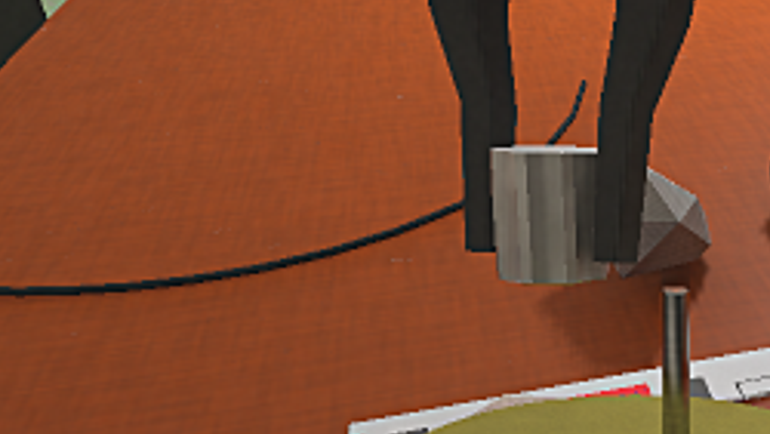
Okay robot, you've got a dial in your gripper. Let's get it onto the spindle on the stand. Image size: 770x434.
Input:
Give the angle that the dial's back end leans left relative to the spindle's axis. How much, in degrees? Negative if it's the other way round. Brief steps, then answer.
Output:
Leading end at (554, 275)
20 mm back along its center line: (548, 169)
If it were straight, that would be at (550, 169)
The difference has a component of 1.8 px left
At about 5.62 px/mm, that's 1.8 / 5.62 = 0.3 mm
Its back end leans asin(0.3 / 20) = 1° that way, so its leading end points right
So: 1

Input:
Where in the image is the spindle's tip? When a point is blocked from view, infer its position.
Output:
(675, 289)

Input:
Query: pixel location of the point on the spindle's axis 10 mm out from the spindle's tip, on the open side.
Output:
(675, 235)

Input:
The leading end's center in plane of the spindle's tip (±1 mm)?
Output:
Yes

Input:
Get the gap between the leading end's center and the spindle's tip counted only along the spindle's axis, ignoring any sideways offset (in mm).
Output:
0.3

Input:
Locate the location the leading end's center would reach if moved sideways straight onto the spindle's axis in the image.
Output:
(675, 287)

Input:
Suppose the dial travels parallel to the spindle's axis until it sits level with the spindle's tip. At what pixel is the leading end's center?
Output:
(554, 277)
